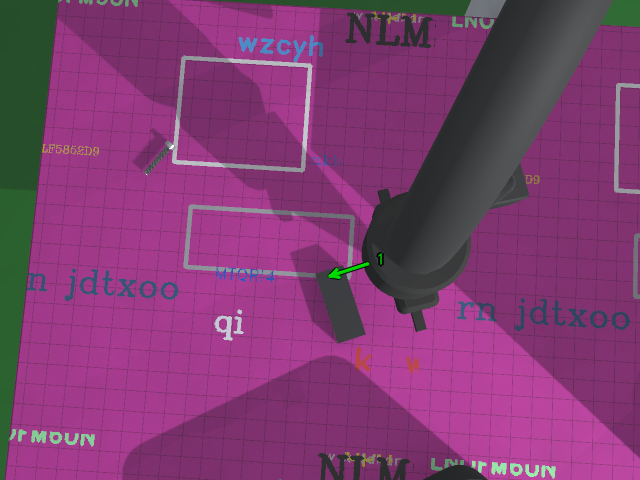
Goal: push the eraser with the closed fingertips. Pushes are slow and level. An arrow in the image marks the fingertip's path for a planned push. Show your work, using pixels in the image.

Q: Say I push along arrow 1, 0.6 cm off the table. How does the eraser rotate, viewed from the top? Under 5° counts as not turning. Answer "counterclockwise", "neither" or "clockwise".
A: Center of mass: (340, 304)
Path: (367, 263) to (330, 275)
Looking along the push, its line passes 2.5 cm right of the center of mass.
Pushing on the right turns it counterclockwise.
Answer: counterclockwise
